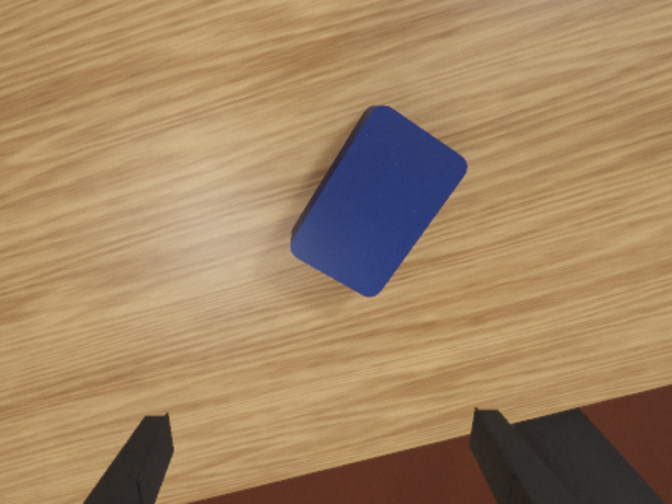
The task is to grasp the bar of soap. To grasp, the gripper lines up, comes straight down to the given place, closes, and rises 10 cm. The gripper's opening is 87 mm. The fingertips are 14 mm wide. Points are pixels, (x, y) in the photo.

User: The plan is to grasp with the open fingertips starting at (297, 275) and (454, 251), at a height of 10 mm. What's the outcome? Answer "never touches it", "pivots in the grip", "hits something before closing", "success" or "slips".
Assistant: slips
